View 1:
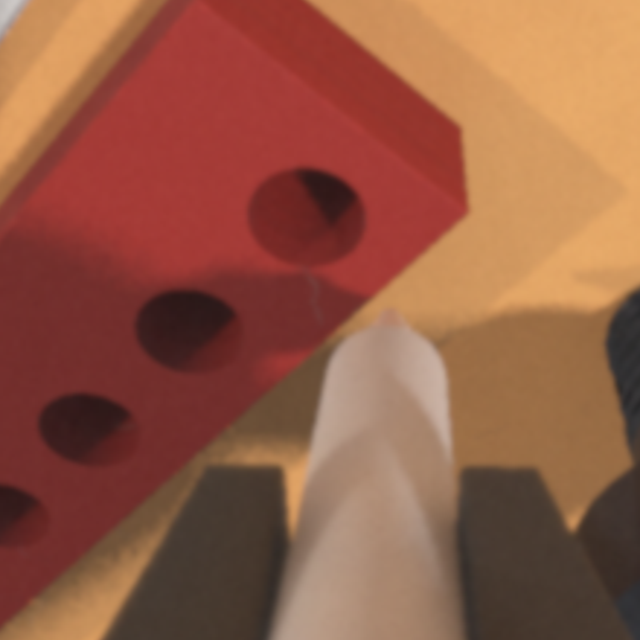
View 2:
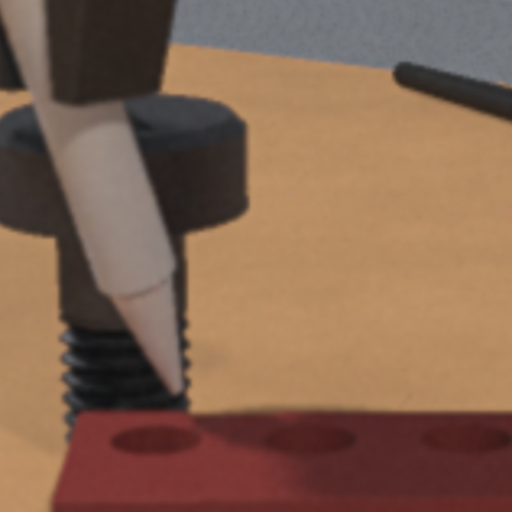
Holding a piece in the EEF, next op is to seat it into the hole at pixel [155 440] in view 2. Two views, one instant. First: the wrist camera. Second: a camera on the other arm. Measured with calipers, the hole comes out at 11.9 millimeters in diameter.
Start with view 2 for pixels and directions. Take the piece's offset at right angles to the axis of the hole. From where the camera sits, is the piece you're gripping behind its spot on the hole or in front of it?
Behind

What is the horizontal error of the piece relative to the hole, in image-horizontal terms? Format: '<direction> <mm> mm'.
right 2.9 mm

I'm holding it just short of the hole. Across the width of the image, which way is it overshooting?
To the right.

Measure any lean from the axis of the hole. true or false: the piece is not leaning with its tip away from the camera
false

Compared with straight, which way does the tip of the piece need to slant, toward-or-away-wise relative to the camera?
Toward the camera

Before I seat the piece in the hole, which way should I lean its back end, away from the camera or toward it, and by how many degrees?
Away from the camera, by 13 degrees.

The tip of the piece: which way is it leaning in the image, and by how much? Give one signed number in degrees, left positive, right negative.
-15°
